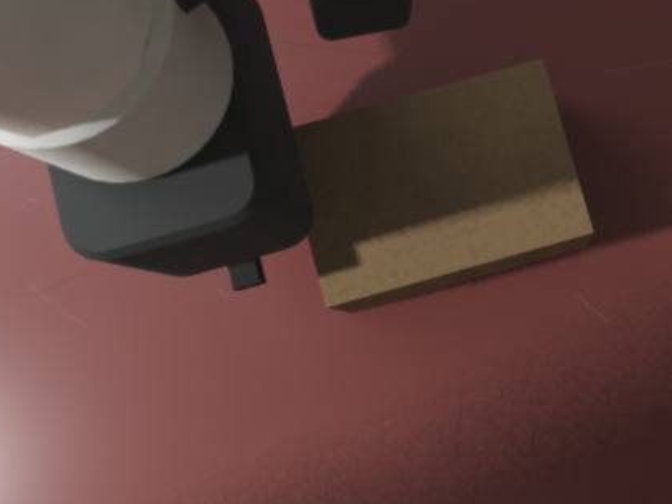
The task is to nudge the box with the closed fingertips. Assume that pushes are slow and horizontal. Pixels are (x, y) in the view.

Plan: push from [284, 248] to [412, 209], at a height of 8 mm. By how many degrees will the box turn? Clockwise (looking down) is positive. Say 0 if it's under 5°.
0
